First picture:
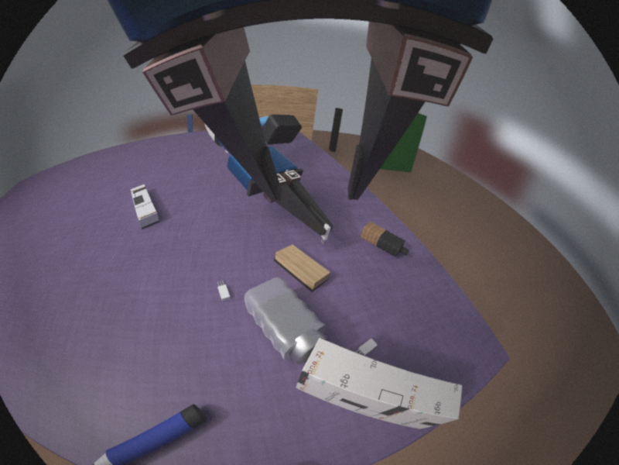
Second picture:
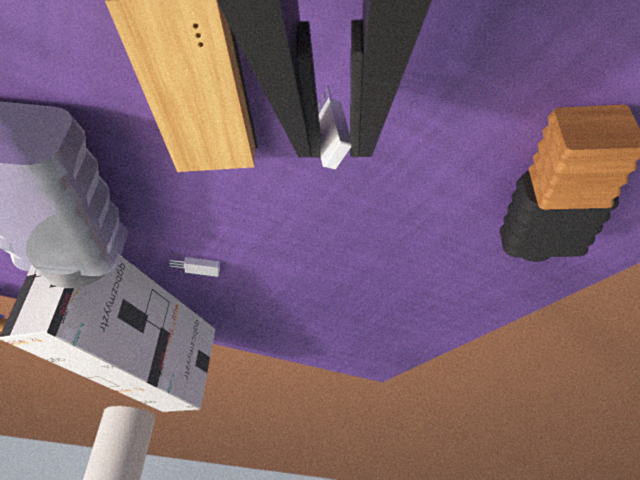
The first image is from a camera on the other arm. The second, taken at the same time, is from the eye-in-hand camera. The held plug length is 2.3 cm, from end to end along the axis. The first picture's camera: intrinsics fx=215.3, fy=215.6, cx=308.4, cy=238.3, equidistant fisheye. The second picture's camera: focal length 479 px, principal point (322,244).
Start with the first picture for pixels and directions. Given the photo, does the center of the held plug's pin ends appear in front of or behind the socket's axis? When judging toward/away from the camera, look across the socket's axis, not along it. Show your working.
The first picture: tip at (322,242), socket at (294,250)
The second picture: tip at (322,94), socket at (198,35)
Let g be the gap along the axis, d the offset away from the first picture's camera, and s the offset to the right in the first picture
s ≈ 29.2 mm
In the first picture it looks 15.0 mm out along the axis: 0.79 g + 0.61 d - 0.05 s = 15.0
In the second picture it looks 5.4 mm out along the axis: 0.55 g - 0.71 d + 0.44 s = 5.4
Solving: g = 8.0 mm, d = 16.7 mm
Answer: behind

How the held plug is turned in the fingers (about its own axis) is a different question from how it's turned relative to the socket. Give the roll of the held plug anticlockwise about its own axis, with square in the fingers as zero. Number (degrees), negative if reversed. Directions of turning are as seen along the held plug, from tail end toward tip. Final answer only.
-29

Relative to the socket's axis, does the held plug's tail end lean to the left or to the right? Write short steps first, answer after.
Tip at (322,242)
20 mm back along its center line: (326,228)
If it were straight, that would be at (325,228)
The difference has a component of 1.1 px to the right
At about 0.87 px/mm, that's 1.1 / 0.87 = 1.3 mm
Its tail end leans asin(1.3 / 20) = 4° that way, so its tip points to the left
Answer: right

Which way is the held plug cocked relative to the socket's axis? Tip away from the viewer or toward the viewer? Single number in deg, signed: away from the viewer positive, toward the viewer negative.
-5

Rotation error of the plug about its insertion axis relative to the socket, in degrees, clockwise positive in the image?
+29

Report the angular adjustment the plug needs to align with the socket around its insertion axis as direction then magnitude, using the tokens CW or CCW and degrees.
CCW 29

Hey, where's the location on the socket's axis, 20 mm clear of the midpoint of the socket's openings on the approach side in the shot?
(297,236)

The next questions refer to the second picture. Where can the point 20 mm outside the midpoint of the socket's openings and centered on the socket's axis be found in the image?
(189,86)

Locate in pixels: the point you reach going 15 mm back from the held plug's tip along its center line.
(332,132)

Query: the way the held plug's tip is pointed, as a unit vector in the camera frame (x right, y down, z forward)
[-0.15, -0.81, 0.56]

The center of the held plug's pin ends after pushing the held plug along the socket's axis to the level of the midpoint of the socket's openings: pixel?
(321,76)

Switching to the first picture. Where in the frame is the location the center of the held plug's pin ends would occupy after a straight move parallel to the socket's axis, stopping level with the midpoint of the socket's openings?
(320,248)
